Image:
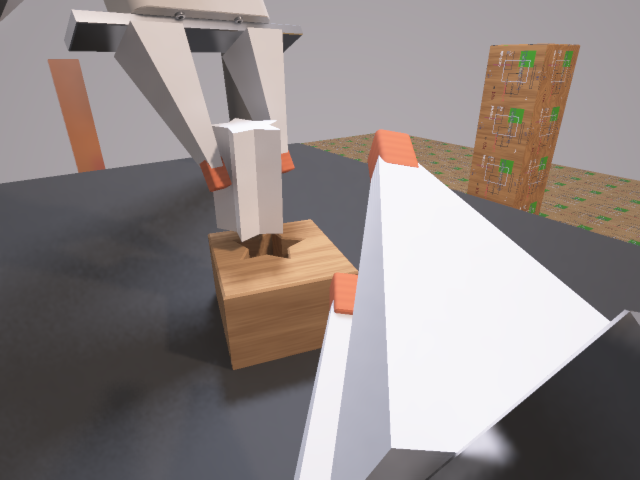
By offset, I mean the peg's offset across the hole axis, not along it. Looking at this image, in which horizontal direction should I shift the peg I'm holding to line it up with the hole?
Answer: To the right.
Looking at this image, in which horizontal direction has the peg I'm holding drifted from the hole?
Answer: To the left.
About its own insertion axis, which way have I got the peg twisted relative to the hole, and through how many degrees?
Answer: Counterclockwise, through 25.8 degrees.
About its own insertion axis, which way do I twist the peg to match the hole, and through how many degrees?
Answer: Clockwise, through 25.8 degrees.
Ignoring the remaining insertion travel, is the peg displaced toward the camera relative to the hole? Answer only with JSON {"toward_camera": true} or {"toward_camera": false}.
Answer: {"toward_camera": false}
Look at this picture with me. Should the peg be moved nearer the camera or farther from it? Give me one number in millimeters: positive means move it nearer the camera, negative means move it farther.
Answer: +11 mm
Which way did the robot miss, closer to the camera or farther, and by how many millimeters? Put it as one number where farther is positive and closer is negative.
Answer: +11 mm
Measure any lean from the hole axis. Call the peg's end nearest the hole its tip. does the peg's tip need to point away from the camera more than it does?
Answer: no
